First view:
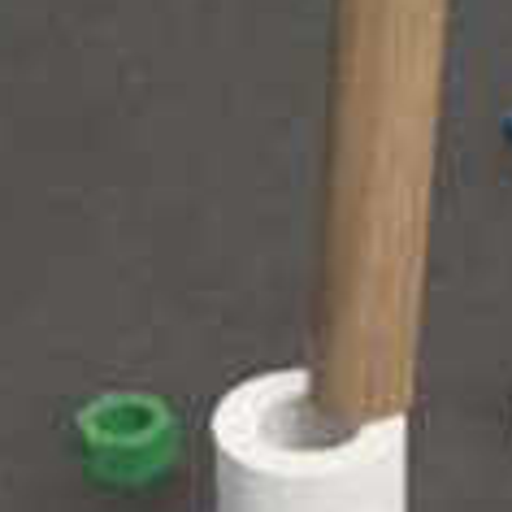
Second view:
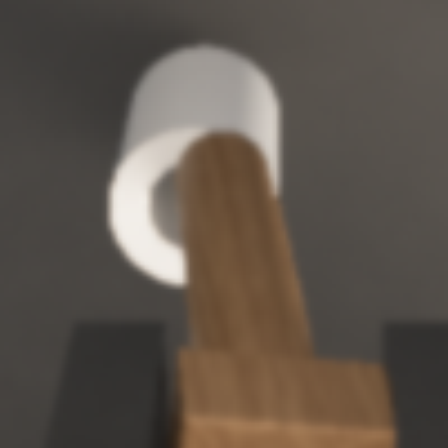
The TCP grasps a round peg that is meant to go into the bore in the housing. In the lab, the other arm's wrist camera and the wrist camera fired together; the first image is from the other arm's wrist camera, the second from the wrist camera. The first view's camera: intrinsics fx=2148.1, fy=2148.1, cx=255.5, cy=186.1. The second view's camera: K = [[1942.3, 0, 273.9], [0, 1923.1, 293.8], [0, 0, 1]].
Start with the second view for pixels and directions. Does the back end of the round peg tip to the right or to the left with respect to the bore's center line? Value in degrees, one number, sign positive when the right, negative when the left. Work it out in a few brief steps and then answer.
Tip at (222, 175)
50 mm back along its center line: (248, 330)
If it were straight, that would be at (210, 328)
The difference has a component of 38.0 px to the right
At about 9.48 px/mm, that's 38.0 / 9.48 = 4.0 mm
Its back end leans asin(4.0 / 50) = 5° that way, so its tip points to the left
Answer: 5

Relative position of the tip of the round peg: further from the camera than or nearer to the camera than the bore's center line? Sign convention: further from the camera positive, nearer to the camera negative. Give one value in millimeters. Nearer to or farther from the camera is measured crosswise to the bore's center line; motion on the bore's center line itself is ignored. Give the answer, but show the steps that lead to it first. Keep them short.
The second view: tip at (222, 175), bore at (194, 208)
The first view: tip at (358, 393), bore at (309, 421)
Let g be the gap along the axis, d the offset away from the second view's camera, and s the offset to the right in the second view
s ≈ 3.2 mm
In the second view it looks -4.7 mm out along the axis: 0.34 g + 0.94 d - 0.02 s = -4.7
In the first view it looks 3.1 mm out along the axis: 0.83 g - 0.45 d - 0.32 s = 3.1
Solving: g = 1.9 mm, d = -5.6 mm
Answer: -5.6

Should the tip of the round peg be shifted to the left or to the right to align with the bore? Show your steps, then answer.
Tip at (222, 175), bore at (194, 208)
Gap along the axis ≈ 1.9 mm
Pushed straight in, it lands at (222, 170)
Its miss has a component of 24.4 px to the right
Scale that way ≈ 7.66 px/mm
Offset = 24.4 / 7.66 = 3.2 mm
Answer: left
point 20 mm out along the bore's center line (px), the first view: (305, 272)
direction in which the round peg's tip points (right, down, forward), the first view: [-0.03, 0.87, 0.50]
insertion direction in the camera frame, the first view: [0.03, 0.89, 0.46]
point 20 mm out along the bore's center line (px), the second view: (188, 264)
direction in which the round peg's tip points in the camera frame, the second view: [-0.08, -0.39, 0.92]
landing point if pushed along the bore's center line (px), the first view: (358, 407)
